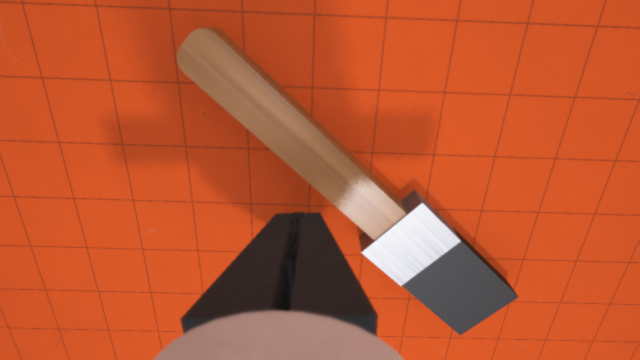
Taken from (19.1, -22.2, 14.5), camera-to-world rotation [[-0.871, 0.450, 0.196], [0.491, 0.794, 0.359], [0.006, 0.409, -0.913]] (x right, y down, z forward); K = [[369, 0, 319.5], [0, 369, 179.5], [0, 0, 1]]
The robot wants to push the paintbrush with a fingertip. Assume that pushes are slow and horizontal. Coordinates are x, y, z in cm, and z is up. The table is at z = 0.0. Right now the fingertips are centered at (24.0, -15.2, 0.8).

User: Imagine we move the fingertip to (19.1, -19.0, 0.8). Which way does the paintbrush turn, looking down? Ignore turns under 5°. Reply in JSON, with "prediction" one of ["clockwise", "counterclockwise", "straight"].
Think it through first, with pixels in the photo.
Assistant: The push goes from (299, 229) to (360, 96).
In the photo, it goes mostly up.
The center of mass is at (380, 213).
The push's line passes left of the center of mass.
Pushing up, left of the center of mass, turns it clockwise.
Answer: {"prediction": "clockwise"}

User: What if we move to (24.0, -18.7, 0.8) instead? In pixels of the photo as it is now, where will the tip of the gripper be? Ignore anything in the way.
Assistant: (255, 165)
